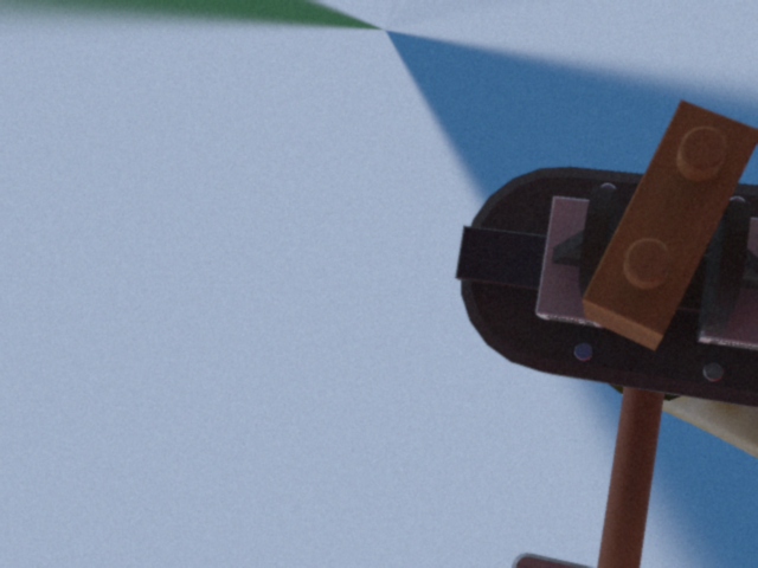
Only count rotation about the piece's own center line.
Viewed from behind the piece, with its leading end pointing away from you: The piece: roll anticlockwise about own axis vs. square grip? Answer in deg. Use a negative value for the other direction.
17

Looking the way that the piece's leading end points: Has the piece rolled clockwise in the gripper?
No

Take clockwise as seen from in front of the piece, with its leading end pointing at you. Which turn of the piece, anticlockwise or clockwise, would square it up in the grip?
Anticlockwise

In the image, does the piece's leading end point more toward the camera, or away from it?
Toward
